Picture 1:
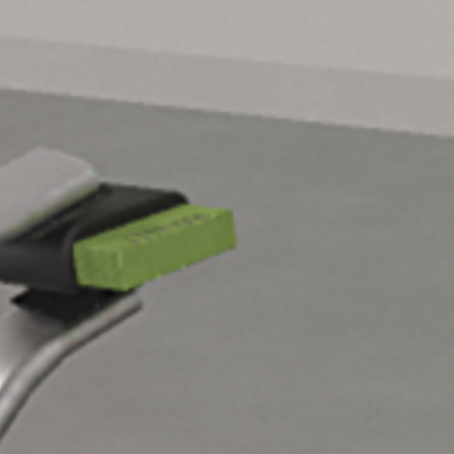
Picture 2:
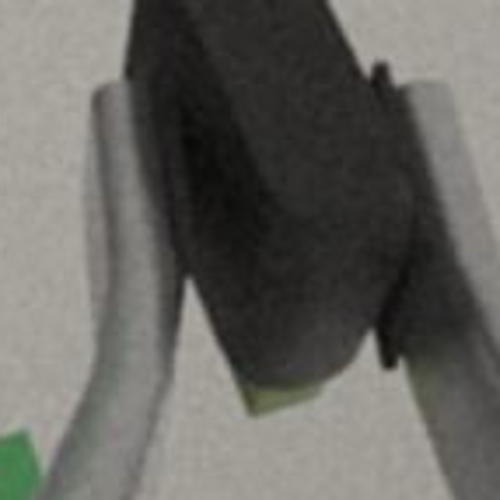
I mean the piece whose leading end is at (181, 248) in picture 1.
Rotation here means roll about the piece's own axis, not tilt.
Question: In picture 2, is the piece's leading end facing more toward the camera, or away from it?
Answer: Away
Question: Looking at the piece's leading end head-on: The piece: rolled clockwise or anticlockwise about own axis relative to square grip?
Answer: Clockwise
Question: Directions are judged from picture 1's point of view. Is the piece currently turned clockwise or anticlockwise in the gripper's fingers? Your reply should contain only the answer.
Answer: Clockwise
